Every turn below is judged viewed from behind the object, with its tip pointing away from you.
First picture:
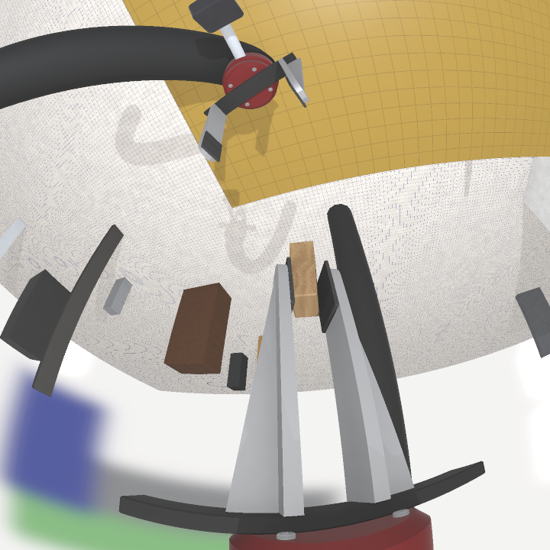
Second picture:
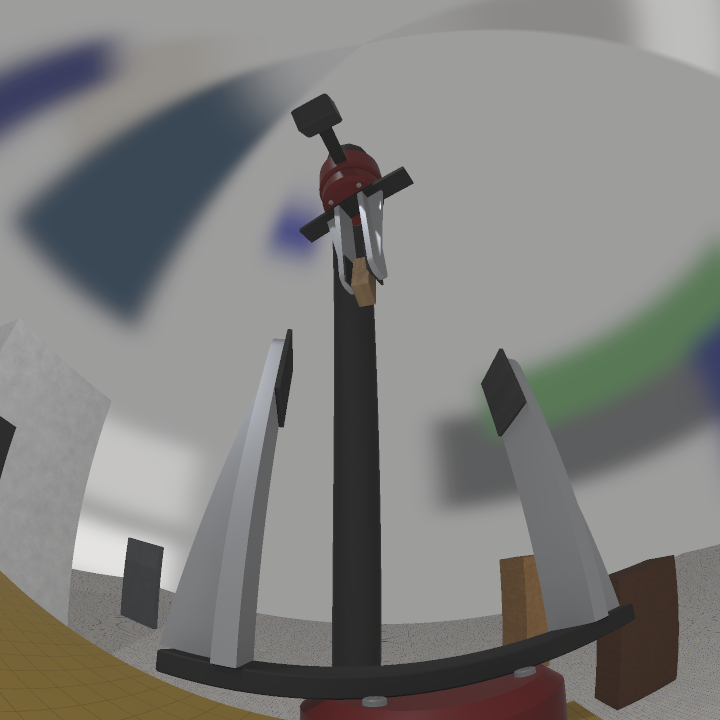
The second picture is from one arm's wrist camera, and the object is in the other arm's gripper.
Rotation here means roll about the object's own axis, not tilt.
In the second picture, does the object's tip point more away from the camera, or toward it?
Toward
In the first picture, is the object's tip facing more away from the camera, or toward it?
Away
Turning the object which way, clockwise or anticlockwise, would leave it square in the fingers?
Clockwise
